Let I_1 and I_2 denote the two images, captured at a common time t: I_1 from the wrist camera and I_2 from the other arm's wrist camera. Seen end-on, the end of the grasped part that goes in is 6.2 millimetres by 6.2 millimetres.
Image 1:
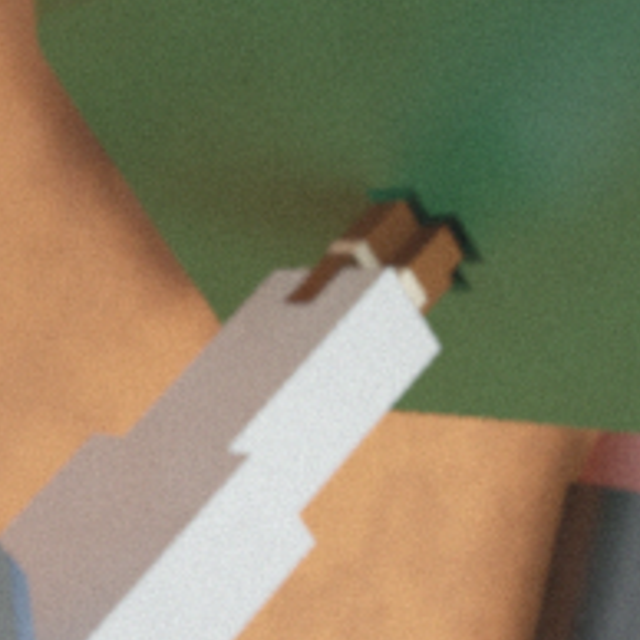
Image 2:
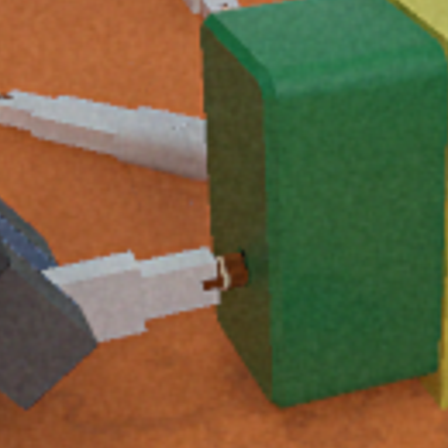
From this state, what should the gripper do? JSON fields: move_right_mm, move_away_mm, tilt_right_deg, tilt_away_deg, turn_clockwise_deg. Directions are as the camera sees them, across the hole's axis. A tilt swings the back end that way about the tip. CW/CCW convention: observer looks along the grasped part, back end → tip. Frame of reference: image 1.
{"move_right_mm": 0.2, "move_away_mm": -0.2, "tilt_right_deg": 0, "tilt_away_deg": 0, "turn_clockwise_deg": 0}
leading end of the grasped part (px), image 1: x=413, y=241
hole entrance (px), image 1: x=418, y=240
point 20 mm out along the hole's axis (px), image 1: x=205, y=478
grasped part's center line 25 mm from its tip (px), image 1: x=143, y=545
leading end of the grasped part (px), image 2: x=242, y=268
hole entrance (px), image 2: x=243, y=267
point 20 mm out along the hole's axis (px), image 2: x=140, y=289
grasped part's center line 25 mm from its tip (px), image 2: x=113, y=297
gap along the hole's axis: 0.2 mm
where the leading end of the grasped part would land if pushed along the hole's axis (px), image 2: x=243, y=268
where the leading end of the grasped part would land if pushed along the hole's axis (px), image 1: x=415, y=240
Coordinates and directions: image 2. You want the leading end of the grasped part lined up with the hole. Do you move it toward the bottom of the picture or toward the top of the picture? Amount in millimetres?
up, 0.2 mm
